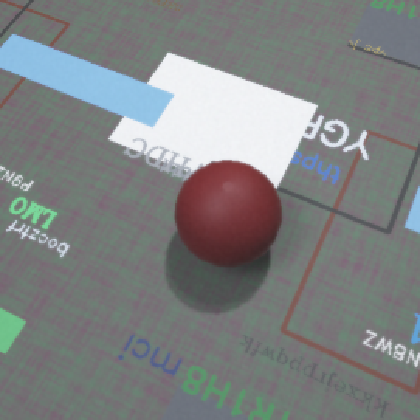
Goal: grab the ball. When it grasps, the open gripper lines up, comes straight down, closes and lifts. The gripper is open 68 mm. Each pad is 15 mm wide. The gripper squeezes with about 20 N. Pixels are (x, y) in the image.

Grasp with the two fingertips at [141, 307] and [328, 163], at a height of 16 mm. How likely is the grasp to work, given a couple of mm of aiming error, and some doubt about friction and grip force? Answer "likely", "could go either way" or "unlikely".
likely
